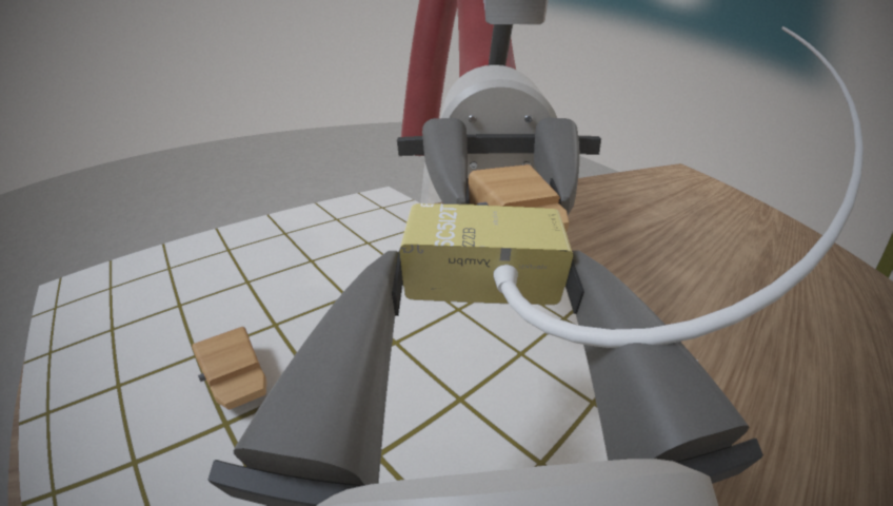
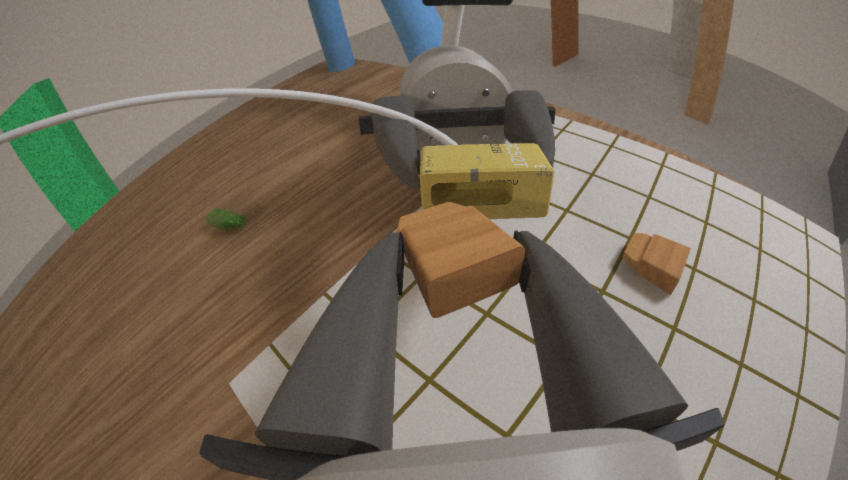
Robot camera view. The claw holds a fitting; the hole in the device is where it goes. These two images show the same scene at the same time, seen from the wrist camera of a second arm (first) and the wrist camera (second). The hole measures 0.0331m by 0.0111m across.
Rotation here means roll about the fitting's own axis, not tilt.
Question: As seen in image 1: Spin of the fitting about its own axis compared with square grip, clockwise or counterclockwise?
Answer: clockwise
